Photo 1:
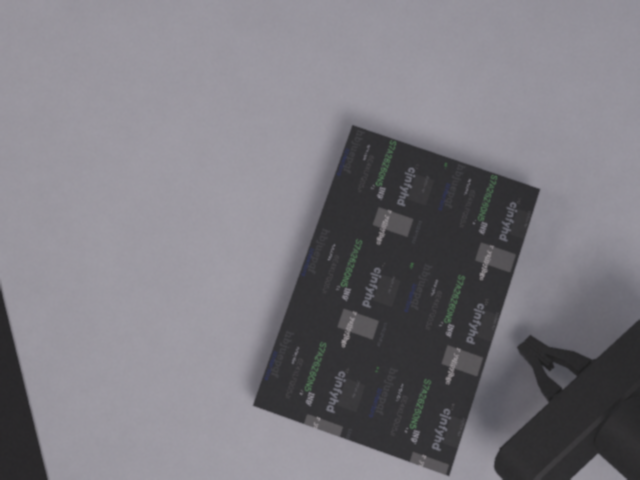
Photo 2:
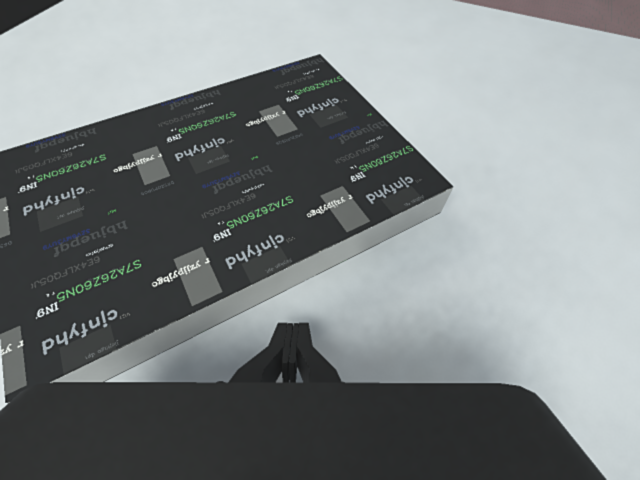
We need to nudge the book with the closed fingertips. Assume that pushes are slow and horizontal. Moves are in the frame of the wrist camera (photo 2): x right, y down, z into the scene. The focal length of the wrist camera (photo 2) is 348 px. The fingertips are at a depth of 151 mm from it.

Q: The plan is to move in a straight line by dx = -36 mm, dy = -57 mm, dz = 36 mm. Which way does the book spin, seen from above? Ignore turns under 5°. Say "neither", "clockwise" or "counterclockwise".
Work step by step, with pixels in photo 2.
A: The push goes from [293, 332] to [230, 208].
In photo 2, it goes mostly up.
The center of mass is at [219, 185].
The push's line passes through the center of mass.
Pushing up, through the center of mass, slides it with almost no turn.
Answer: neither
